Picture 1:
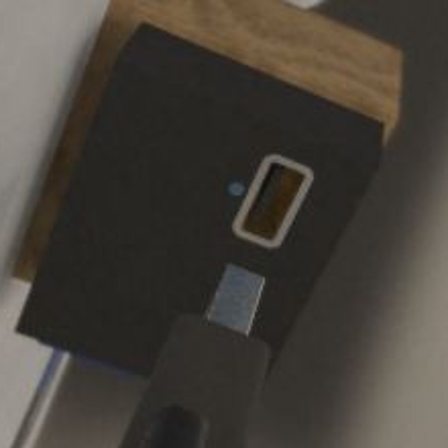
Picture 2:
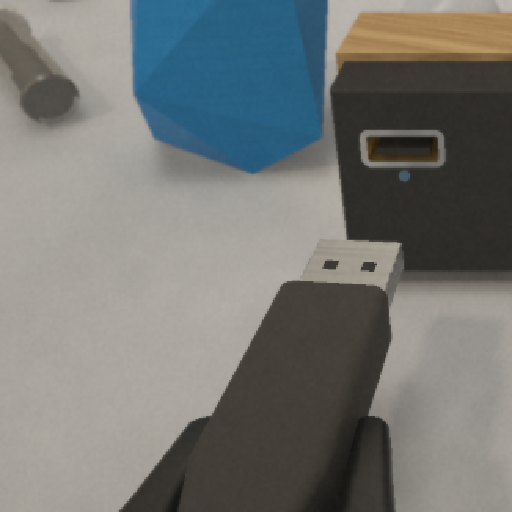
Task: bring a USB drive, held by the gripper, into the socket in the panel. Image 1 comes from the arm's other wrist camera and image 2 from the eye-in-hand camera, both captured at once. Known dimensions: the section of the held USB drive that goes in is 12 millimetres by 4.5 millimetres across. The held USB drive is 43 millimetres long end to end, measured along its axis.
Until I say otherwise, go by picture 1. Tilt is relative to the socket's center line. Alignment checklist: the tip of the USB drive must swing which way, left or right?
left
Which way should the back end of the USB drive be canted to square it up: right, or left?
It should be canted right.
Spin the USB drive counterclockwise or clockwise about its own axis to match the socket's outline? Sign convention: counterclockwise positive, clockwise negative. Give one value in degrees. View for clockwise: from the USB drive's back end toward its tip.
0
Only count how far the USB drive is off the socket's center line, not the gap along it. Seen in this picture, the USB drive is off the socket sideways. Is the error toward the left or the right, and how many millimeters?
Toward the left, 1.7 mm
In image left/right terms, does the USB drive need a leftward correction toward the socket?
No
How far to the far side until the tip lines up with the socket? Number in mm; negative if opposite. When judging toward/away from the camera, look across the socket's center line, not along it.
2.6
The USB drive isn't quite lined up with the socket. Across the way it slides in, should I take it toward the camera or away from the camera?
away
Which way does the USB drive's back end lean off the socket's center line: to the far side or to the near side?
Near side
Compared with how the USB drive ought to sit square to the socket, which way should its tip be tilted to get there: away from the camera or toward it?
Toward it
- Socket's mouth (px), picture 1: (272,202)
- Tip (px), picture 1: (227,311)
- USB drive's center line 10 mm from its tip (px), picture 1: (208,364)
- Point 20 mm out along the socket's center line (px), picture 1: (248,290)
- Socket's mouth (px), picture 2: (402,148)
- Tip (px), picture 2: (362,252)
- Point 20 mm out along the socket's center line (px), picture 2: (385,210)
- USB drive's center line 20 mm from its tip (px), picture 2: (318,357)
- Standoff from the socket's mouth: 27.8 mm
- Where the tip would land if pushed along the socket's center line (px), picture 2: (390,159)
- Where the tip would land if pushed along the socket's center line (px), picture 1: (265,183)
